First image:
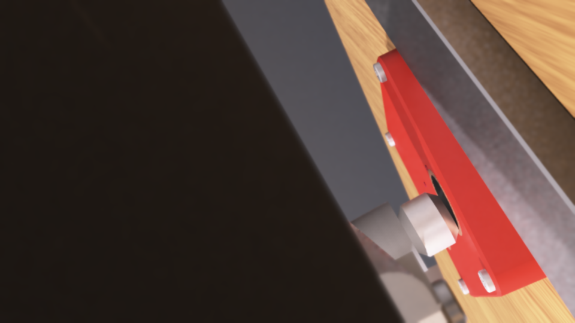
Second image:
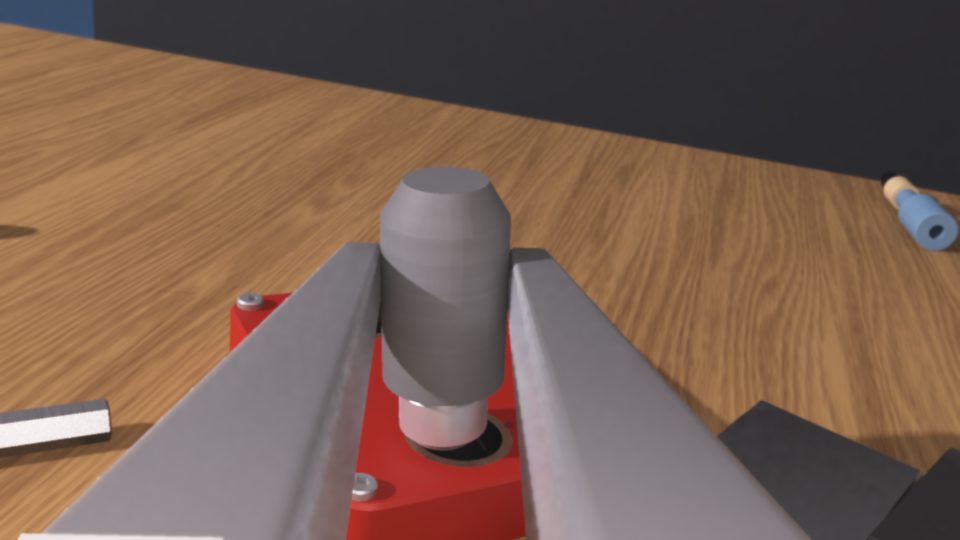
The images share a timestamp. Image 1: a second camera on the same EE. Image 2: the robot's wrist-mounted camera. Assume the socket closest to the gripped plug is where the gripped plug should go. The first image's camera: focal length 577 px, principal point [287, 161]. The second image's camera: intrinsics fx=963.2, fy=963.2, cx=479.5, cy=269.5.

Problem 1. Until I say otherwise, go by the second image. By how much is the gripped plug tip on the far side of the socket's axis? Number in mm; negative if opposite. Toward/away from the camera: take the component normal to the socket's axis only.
-1.0
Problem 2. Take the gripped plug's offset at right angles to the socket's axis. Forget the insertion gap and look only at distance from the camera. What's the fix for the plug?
Move it away from the camera.
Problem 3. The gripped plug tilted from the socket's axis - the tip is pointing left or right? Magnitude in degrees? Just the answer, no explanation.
Right, 5°
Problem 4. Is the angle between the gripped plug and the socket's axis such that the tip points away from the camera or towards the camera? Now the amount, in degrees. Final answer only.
0°
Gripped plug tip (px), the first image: [447, 212]
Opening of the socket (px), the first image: [444, 202]
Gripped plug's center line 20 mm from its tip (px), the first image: [390, 244]
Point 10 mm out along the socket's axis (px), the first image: [414, 215]
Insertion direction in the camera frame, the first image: [0.90, -0.42, -0.10]
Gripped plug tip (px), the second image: [443, 433]
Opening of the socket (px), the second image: [458, 434]
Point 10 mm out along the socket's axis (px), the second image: [463, 393]
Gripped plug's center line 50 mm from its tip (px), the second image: [445, 204]
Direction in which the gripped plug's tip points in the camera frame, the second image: [-0.03, 0.92, 0.40]
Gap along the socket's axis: 0.7 mm
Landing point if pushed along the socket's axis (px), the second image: [442, 435]
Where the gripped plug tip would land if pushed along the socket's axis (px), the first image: [449, 212]
